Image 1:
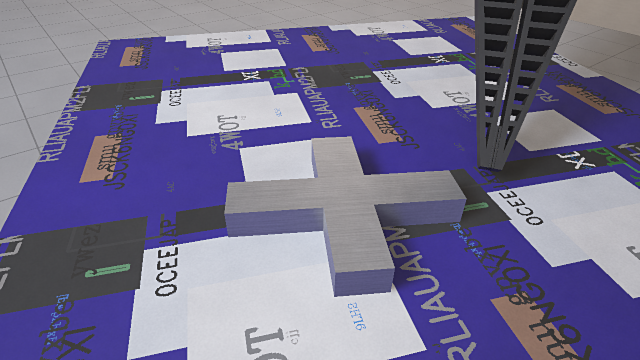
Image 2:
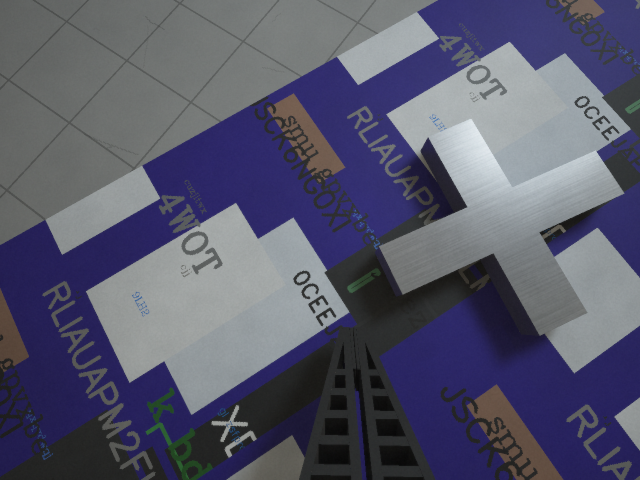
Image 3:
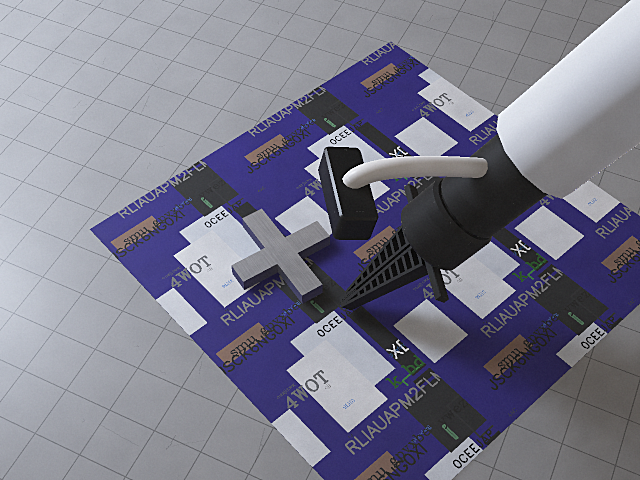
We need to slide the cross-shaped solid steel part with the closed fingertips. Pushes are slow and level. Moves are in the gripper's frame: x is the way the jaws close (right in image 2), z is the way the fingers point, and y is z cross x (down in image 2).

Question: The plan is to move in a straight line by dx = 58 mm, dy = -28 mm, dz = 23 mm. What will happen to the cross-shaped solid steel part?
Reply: It slides along with almost no turn.
